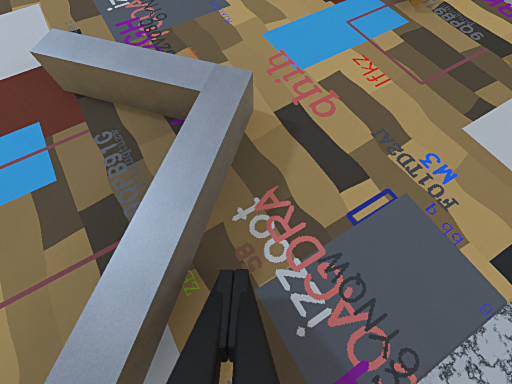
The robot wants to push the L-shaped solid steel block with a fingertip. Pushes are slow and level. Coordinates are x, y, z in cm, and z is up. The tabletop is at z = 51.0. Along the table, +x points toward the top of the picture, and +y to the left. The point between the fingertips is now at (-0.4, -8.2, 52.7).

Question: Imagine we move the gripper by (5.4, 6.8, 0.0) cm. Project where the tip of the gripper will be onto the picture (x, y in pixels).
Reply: (111, 172)

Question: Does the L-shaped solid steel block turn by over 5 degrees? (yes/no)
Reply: yes
